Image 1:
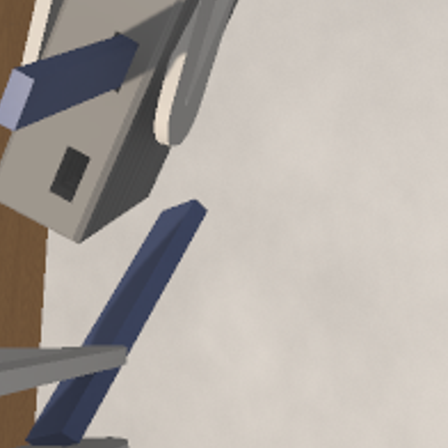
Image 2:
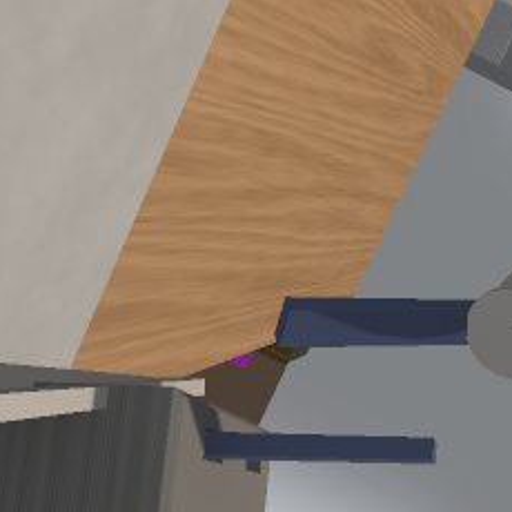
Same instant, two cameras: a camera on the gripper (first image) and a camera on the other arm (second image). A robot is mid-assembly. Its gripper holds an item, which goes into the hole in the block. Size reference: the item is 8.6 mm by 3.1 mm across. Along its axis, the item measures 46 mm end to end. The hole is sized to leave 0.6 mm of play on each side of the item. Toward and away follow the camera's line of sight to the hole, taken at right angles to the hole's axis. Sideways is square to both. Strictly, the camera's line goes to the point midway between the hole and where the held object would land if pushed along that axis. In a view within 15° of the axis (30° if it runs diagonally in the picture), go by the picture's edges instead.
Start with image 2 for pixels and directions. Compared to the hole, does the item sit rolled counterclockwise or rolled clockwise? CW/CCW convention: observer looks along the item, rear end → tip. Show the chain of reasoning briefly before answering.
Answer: Across its tip, its midline runs from (279,315) to (283,329)
Matched to the hole, that would run from (281,312) to (282,331)
So it's rolled about 32° clockwise
Answer: Clockwise
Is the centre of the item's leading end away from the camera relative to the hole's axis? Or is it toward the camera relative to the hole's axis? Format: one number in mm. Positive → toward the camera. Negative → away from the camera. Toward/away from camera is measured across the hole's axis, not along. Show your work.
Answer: Image 2: tip at (281,322), hole at (254,458)
Image 1: tip at (184,210), hole at (69,174)
Let g be the gap along the axis, d the offset away from image 2's camera, and s the offset downward in image 2
s ≈ -22.1 mm
In image 2 it looks 2.4 mm out along the axis: 0.97 g + 0.22 d + 0.01 s = 2.4
In image 1 it looks 14.5 mm across the axis (down is positive): 0.65 d - 0.76 s = 14.5
Solving: g = 3.5 mm, d = -3.5 mm
Answer: 3.5
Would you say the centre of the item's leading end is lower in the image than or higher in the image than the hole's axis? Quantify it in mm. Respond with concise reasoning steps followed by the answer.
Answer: Tip at (281,322), hole at (254,458)
Gap along the axis ≈ 3.7 mm
Pushed straight in, it lands at (257,321)
Its miss has a component of 137.3 px up in the image
Scale that way ≈ 6.21 px/mm
Offset = 137.3 / 6.21 = 22.1 mm
Answer: Higher, 22.1 mm
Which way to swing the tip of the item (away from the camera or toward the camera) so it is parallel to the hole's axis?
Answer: Away
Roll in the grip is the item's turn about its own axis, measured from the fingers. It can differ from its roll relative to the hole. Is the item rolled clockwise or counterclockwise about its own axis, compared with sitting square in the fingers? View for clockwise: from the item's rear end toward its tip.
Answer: Counterclockwise
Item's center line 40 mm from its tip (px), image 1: (71,408)
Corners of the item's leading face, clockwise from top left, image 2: (285,296), (289,310), (278,347), (274,333)
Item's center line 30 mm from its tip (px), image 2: (453,322)
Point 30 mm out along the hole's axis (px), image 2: (443,462)
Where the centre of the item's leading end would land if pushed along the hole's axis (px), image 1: (193,204)
